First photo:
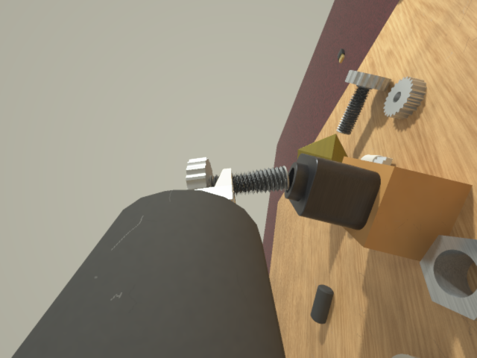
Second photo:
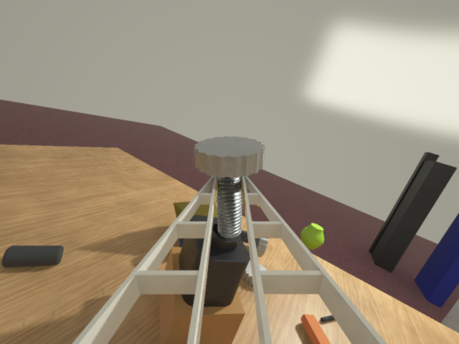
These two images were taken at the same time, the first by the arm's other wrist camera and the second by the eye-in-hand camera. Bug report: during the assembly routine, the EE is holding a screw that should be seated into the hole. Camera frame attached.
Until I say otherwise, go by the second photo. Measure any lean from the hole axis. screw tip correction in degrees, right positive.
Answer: -16.3
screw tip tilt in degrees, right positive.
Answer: 16.3
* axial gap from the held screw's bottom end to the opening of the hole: 5 mm
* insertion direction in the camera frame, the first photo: [0.97, 0.24, -0.01]
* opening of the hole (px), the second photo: (223, 230)
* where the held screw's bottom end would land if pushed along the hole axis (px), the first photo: (292, 179)
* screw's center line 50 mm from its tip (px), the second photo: (229, 175)
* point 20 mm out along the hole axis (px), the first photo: (266, 174)
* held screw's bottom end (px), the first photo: (286, 177)
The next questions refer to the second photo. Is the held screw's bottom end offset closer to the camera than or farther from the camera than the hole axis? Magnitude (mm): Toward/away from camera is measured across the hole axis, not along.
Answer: closer, 5 mm
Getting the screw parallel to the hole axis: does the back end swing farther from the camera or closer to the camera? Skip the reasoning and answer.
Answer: farther
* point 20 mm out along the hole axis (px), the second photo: (231, 210)
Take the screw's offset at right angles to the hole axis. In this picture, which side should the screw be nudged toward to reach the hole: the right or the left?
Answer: It should be nudged toward the left.
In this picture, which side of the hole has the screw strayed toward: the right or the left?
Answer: It has strayed toward the right.
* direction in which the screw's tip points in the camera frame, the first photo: [0.99, -0.13, -0.01]
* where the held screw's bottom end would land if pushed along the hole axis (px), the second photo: (227, 235)
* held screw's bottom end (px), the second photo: (229, 230)
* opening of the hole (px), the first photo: (289, 180)
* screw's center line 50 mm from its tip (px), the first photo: (223, 185)
